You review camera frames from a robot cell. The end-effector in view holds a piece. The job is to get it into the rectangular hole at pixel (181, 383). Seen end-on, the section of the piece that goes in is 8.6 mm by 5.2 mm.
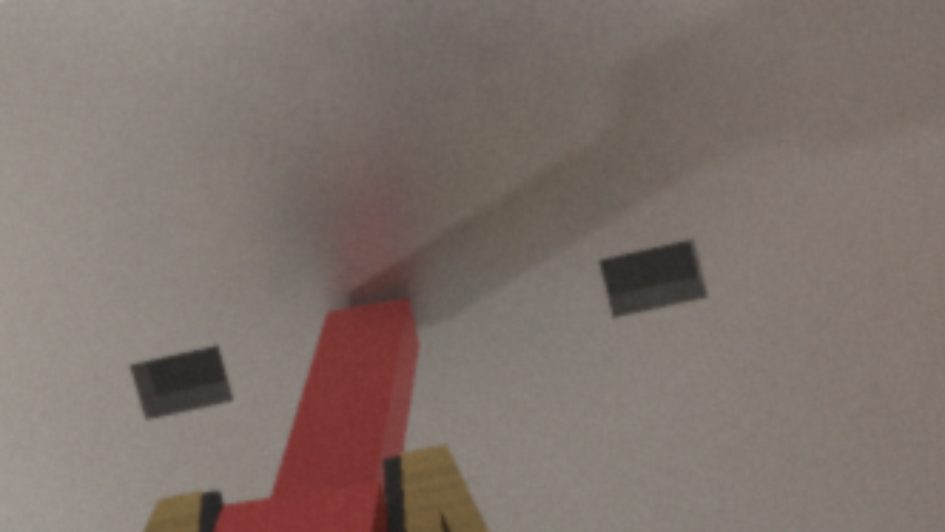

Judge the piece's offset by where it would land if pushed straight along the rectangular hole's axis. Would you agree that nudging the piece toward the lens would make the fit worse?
Yes
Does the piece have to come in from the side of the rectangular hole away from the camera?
No
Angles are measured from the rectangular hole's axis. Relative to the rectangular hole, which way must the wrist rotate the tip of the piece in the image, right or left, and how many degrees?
Left, 2.1 degrees
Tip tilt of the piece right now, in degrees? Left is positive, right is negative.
-2.1°
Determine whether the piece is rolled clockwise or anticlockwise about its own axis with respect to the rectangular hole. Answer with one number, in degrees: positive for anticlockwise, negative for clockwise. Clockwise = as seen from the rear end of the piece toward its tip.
-2.0
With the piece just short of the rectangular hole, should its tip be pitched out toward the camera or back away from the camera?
Back away from the camera
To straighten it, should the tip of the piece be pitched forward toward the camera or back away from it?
The tip should be pitched back away from the camera.
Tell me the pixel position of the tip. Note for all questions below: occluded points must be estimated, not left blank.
x=373, y=326
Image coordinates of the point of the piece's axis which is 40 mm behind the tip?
x=328, y=523
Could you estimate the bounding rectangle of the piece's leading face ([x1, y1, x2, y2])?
[334, 302, 413, 349]
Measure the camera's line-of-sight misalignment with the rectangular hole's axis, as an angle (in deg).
24.4°
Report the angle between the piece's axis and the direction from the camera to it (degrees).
23.1°
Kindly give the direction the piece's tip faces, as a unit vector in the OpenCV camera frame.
[0.13, -0.22, 0.97]
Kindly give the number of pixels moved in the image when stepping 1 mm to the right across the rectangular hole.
9.5
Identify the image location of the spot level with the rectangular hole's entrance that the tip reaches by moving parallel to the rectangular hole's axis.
x=374, y=320
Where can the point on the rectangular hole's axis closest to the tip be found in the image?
x=179, y=389
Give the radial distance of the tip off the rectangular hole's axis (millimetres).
22 mm
